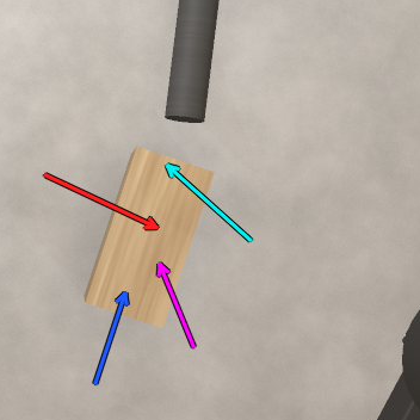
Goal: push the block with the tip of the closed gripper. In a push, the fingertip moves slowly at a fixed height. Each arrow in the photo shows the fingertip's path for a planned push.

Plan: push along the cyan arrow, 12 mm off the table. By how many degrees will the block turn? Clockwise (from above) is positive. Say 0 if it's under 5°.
-33
